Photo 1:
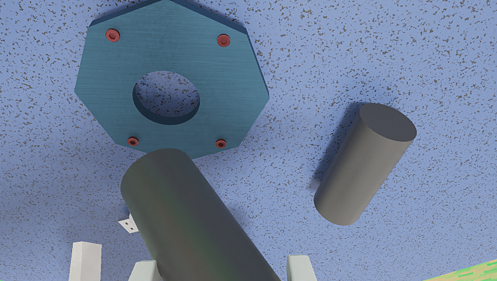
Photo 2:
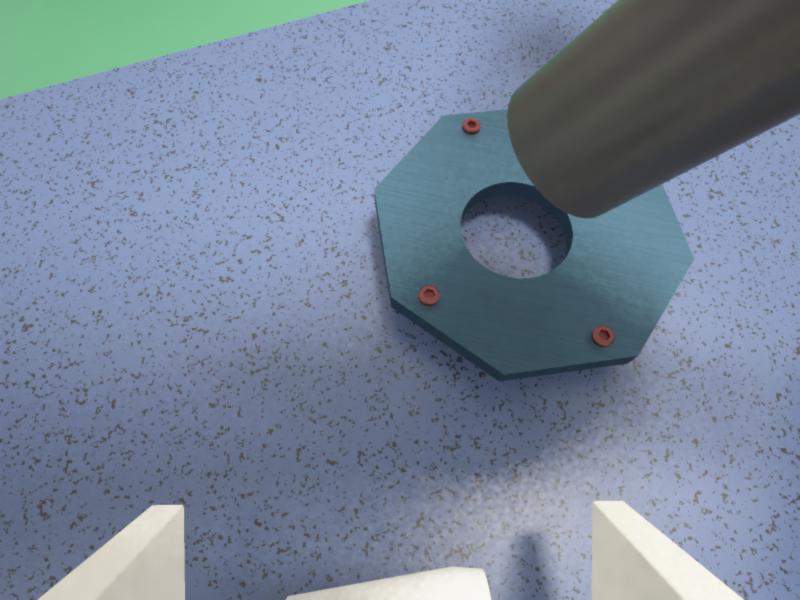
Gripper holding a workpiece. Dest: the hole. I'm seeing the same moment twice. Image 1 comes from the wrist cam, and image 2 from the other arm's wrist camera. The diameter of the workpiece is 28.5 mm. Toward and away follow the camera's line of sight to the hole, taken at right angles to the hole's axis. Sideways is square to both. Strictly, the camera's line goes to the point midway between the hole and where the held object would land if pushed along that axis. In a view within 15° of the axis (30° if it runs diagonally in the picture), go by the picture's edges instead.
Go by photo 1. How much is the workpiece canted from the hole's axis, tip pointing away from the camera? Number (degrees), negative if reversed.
11
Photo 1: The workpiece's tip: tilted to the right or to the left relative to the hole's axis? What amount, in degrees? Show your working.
Tip at (158, 179)
30 mm back along its center line: (193, 236)
If it were straight, that would be at (144, 250)
The difference has a component of 45.1 px to the right
At about 3.16 px/mm, that's 45.1 / 3.16 = 14.3 mm
Its rear end leans asin(14.3 / 30) = 28° that way, so its tip points to the left
=> 28° left
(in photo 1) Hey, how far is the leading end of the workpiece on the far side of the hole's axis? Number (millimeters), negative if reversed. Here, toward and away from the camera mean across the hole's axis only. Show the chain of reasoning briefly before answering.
Photo 1: tip at (158, 179), hole at (166, 99)
Photo 2: tip at (564, 148), hole at (516, 228)
Let g be the gap along the axis, d the offset away from photo 1's camera, and s the offset to the right in photo 1
s ≈ 3.2 mm
In photo 1 it looks 29.9 mm out along the axis: 0.6 g + 0.8 d - 0.01 s = 29.9
In photo 2 it looks 16.8 mm out along the axis: 0.57 g - 0.82 d - 0.05 s = 16.8
Solving: g = 40.2 mm, d = 7.3 mm
=> 7.3
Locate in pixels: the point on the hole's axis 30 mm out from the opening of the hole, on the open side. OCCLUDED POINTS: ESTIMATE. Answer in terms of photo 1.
(156, 145)
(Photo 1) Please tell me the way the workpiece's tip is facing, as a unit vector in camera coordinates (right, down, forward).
[-0.54, -0.56, 0.64]
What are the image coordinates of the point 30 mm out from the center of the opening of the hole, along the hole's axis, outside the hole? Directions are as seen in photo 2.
(547, 151)
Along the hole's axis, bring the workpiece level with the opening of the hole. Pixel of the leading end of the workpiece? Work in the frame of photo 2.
(517, 254)
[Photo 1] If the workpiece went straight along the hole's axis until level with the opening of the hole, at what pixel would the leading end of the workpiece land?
(171, 113)
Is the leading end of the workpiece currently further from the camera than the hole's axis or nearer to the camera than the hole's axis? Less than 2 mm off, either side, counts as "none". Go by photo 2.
Nearer
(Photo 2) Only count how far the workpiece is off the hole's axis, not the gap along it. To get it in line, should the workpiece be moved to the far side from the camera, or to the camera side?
To the far side from the camera, 7.3 mm.
